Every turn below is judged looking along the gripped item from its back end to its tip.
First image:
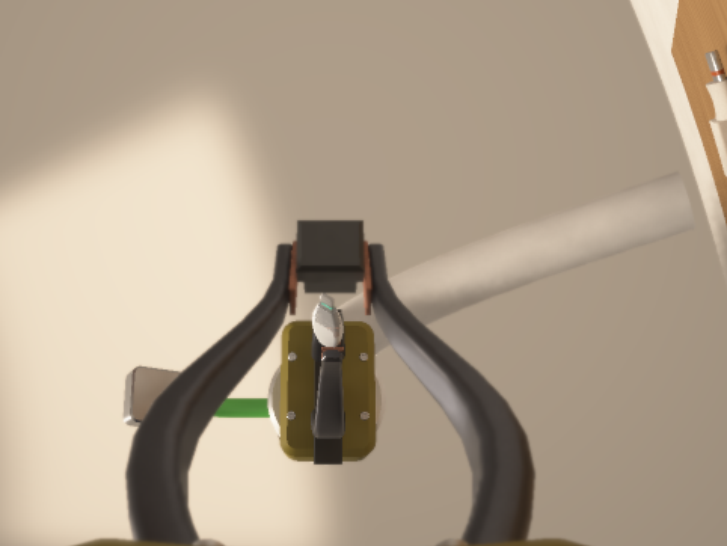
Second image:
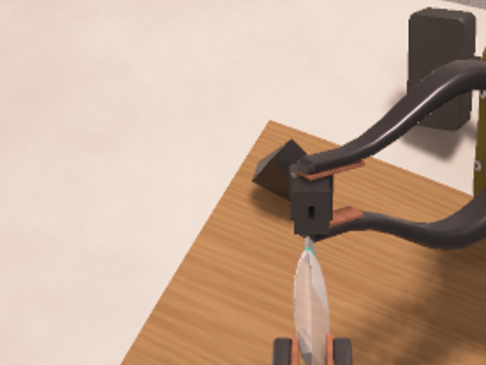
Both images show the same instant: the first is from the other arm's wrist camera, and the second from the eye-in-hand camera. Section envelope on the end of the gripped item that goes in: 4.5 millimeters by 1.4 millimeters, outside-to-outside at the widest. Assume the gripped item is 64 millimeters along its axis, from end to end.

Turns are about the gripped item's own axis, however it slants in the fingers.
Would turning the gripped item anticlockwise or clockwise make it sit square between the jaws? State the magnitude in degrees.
Clockwise, 32 degrees
